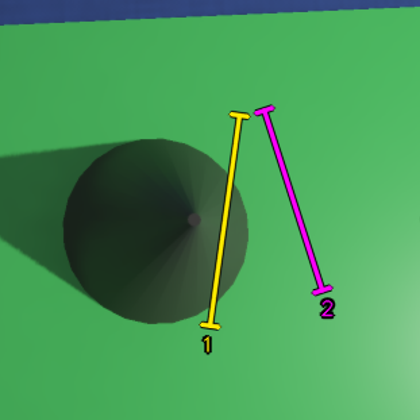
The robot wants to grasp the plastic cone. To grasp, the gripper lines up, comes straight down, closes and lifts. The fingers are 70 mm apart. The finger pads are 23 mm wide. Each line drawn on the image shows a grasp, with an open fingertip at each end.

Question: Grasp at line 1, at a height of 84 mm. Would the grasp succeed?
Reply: No
